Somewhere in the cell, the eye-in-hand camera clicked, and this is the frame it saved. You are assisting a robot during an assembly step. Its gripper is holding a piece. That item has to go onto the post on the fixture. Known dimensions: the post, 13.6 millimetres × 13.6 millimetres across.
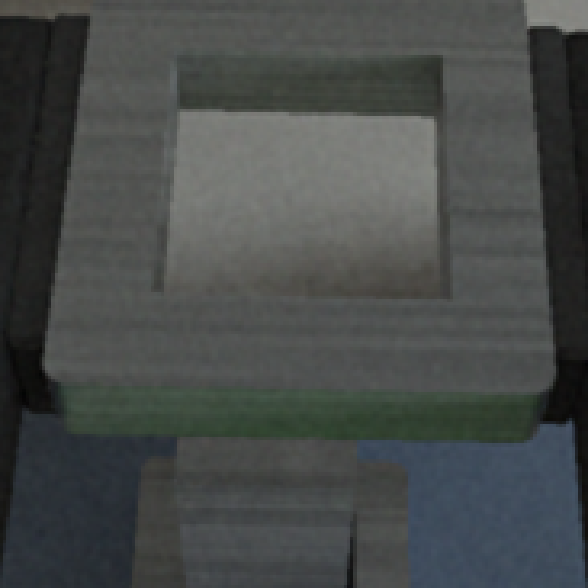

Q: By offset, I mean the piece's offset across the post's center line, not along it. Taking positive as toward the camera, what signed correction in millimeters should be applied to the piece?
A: -1.6 mm
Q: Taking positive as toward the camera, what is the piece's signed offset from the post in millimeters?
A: +1.6 mm
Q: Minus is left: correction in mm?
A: -2.4 mm
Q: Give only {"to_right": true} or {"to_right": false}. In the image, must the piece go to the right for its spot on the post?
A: {"to_right": false}
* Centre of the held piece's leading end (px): [304, 226]
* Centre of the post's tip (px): [268, 400]
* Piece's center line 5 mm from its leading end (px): [305, 184]
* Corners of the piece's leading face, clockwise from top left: [104, 41], [511, 51], [541, 446], [54, 435]
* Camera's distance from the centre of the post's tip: 12.9 cm
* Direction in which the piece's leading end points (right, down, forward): [-0.03, 0.64, 0.77]
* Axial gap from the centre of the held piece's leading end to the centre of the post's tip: 29.6 mm
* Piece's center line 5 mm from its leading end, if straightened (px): [305, 184]
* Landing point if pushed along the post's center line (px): [298, 419]
